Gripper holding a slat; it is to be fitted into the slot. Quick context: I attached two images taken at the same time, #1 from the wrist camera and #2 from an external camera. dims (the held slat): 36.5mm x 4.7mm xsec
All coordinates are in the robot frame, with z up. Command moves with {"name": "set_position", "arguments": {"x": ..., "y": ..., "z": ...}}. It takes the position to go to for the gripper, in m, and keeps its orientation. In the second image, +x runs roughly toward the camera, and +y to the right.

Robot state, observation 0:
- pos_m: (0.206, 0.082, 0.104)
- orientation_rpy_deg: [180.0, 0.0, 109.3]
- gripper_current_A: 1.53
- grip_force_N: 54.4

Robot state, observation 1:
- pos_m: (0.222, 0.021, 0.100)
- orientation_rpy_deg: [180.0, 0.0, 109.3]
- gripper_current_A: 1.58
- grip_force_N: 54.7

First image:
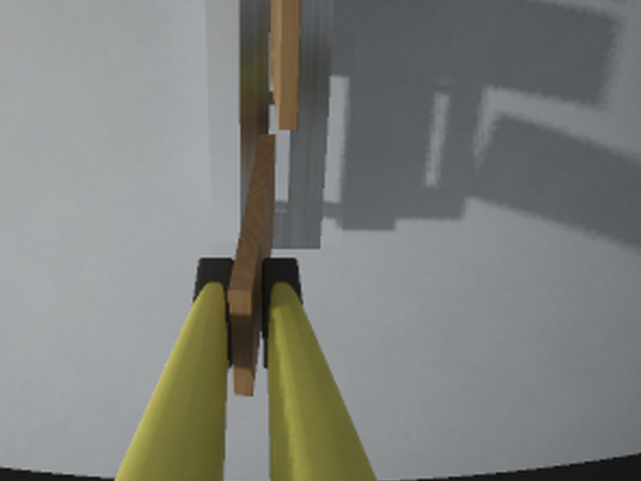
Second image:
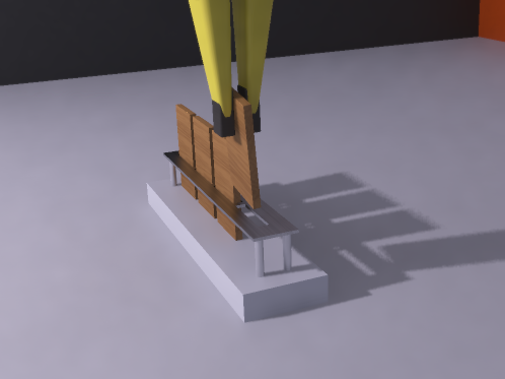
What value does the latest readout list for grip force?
54.7 N
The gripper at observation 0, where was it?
(0.206, 0.082, 0.104)
